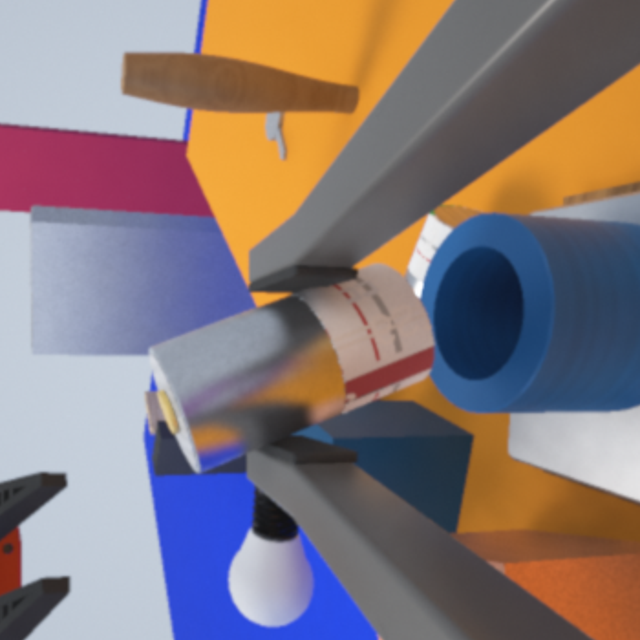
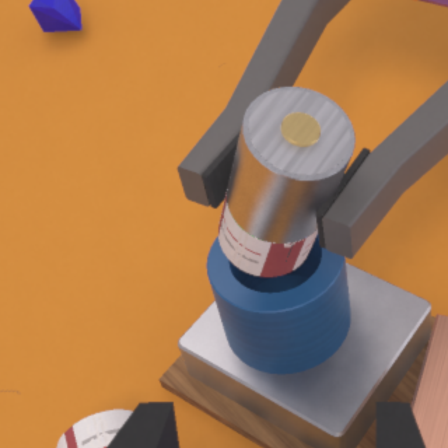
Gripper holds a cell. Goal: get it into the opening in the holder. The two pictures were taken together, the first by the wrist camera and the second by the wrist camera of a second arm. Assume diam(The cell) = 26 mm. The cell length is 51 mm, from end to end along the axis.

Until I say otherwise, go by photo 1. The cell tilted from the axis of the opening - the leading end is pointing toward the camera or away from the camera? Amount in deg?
toward, 1°

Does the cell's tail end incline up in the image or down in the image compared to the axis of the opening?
down

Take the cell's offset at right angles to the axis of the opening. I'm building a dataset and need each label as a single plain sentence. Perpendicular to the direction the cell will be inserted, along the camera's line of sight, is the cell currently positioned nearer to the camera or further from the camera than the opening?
It is positioned further from the camera.

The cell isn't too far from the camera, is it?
Yes, it is.
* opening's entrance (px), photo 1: (473, 313)
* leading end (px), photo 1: (395, 322)
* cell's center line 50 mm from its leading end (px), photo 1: (171, 410)
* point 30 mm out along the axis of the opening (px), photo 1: (339, 309)
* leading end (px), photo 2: (265, 235)
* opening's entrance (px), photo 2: (275, 255)
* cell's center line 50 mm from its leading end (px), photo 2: (300, 131)
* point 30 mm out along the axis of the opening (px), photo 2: (261, 184)
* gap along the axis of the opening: 15.1 mm
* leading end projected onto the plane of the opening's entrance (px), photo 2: (272, 269)
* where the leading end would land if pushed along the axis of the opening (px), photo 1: (458, 324)

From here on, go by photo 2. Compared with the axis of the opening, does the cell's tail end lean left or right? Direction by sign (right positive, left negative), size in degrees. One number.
14

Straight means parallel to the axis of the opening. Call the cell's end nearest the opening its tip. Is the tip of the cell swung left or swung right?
It's swung left.

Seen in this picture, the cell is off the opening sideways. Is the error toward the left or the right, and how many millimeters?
Toward the left, 1.7 mm

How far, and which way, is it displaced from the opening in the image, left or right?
1.7 mm left
